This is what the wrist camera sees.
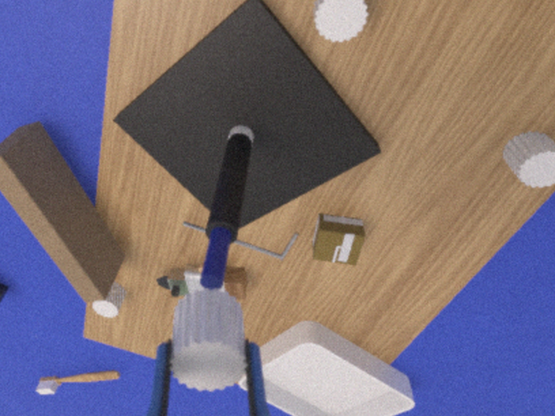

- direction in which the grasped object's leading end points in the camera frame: [0.00, -0.45, 0.89]
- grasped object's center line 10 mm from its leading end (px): x=208, y=340
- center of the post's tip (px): x=211, y=283
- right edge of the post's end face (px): x=222, y=285
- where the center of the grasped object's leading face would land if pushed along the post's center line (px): x=214, y=280
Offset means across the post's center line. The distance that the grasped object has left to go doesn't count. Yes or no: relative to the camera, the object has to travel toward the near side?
No
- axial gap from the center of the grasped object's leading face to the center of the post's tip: 13 mm
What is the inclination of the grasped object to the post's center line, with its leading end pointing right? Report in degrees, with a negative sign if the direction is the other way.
-9
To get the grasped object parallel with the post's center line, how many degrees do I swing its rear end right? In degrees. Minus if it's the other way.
-9
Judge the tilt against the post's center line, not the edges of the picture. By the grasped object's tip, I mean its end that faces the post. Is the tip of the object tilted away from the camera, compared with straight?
Yes
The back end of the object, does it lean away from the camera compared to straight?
No
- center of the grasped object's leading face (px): x=208, y=312
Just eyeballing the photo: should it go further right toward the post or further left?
It should go further left.
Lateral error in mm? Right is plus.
1 mm
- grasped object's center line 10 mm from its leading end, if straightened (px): x=202, y=341
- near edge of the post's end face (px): x=212, y=275
